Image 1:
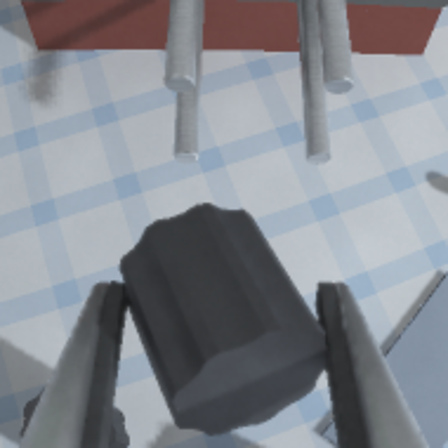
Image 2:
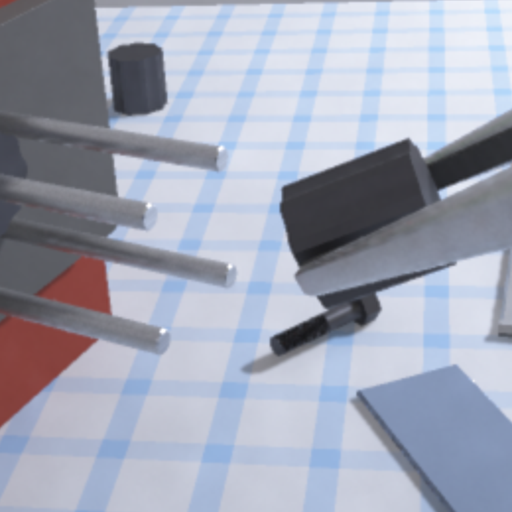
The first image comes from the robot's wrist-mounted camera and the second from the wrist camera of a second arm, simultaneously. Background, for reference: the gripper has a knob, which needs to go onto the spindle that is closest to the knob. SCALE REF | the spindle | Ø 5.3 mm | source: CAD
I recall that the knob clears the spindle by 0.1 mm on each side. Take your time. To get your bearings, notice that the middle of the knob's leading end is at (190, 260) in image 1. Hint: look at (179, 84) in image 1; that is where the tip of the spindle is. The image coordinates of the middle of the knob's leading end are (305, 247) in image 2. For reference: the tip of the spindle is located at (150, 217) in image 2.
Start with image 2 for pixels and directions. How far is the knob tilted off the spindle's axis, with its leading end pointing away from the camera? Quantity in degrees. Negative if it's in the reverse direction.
-8

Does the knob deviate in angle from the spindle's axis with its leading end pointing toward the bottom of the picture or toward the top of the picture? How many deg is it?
31° down

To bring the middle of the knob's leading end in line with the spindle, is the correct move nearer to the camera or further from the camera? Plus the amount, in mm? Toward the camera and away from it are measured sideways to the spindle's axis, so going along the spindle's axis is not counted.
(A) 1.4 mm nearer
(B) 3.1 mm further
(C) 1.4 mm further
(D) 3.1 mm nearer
D

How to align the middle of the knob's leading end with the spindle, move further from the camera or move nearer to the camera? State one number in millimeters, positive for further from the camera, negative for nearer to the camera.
-3.1
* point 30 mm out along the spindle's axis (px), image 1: (172, 253)
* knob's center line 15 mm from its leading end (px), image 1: (228, 335)
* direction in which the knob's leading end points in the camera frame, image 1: [-0.43, -0.57, 0.70]
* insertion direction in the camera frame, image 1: [-0.04, -0.88, 0.48]
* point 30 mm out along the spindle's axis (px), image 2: (295, 246)
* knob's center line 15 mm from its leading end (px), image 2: (384, 218)
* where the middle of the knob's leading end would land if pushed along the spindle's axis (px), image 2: (159, 218)
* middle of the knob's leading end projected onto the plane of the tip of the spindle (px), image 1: (195, 89)
